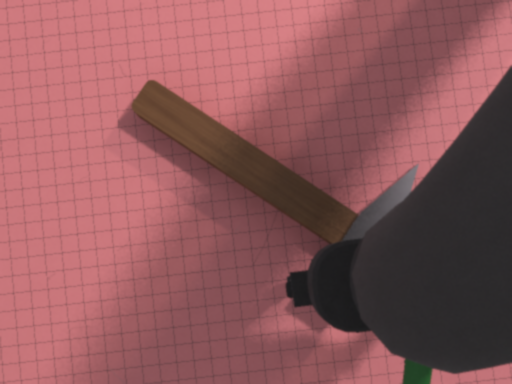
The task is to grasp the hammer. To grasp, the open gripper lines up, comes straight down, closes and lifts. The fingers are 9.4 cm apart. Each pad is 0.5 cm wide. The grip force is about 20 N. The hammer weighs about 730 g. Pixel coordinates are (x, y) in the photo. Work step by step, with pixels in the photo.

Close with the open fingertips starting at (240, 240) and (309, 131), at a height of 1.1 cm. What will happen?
Way in: clear.
The fingers overlap it by 1.2 cm from their tips.
Width at the pads: 2.6 cm
Once gripped, the pads press on it head-on.
Weight: about 730 g
Center of mass: (350, 239), 6.7 cm horizontally from the middle of where it's gripped
That's more twist than the pads can resist.
Answer: It swings in the fingers, since they grip too far from its center of mass.
